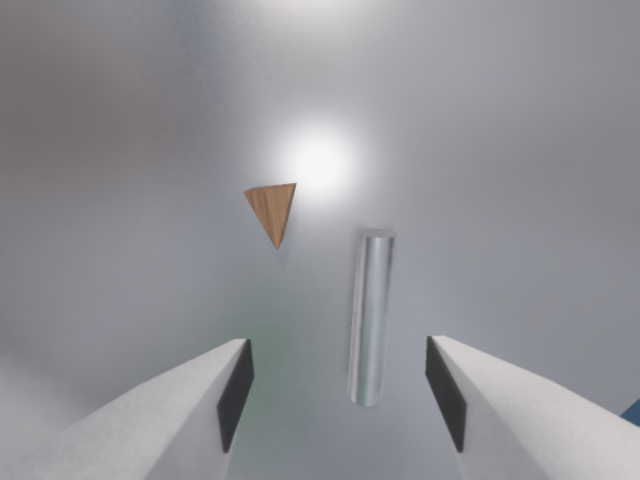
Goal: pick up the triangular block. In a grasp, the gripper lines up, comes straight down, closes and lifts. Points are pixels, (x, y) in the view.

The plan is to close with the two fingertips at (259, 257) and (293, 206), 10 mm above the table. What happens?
A finger hits the triangular block on the way in.
